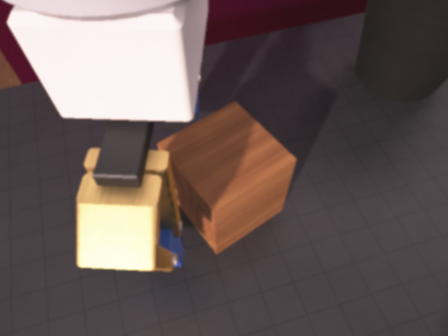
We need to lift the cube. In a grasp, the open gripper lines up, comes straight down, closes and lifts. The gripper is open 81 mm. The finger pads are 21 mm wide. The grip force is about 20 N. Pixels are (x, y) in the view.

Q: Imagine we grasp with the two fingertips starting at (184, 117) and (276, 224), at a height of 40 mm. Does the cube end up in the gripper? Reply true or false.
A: true
